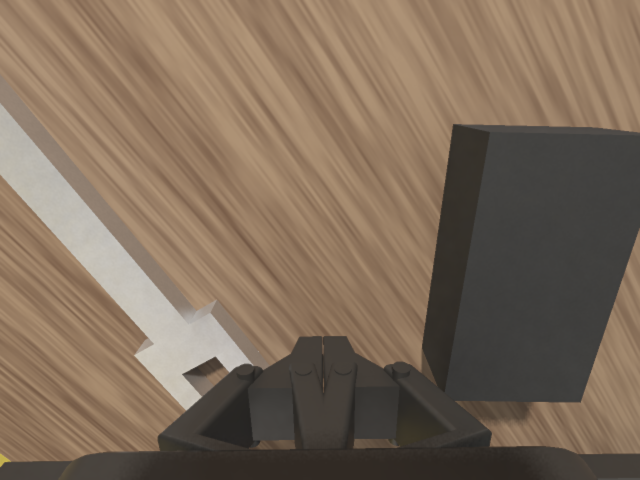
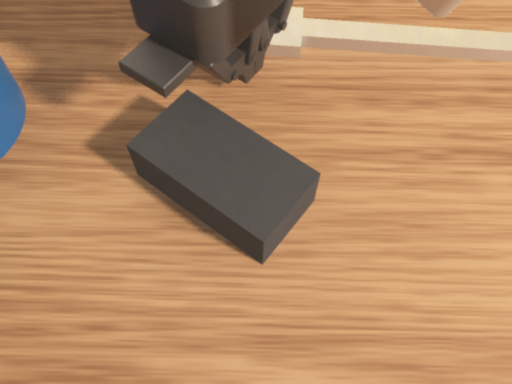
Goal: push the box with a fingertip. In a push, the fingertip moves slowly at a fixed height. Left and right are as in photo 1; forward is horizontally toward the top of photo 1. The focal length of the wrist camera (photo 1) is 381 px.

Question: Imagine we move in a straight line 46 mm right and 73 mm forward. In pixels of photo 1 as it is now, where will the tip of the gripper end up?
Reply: [511, 114]

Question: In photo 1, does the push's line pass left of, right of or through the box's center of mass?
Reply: Left of it

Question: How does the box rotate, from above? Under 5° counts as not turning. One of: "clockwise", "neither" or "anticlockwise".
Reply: clockwise

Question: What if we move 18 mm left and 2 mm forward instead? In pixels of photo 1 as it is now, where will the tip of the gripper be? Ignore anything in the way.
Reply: [267, 355]

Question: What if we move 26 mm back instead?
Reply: [322, 423]
